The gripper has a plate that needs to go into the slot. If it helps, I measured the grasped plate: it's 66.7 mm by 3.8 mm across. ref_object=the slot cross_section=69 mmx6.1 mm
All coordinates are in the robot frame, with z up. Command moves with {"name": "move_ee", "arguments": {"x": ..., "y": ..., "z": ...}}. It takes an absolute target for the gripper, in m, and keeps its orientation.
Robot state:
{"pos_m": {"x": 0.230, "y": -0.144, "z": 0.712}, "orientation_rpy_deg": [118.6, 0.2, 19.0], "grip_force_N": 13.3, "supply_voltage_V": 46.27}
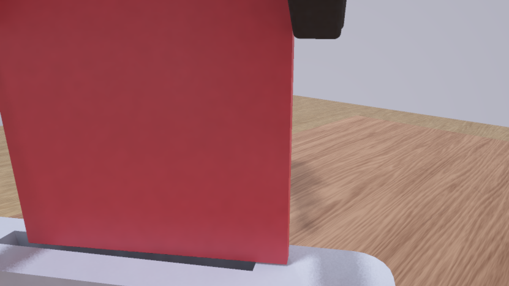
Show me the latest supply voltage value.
46.27 V
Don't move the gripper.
{"name": "move_ee", "arguments": {"x": 0.230, "y": -0.144, "z": 0.712}}
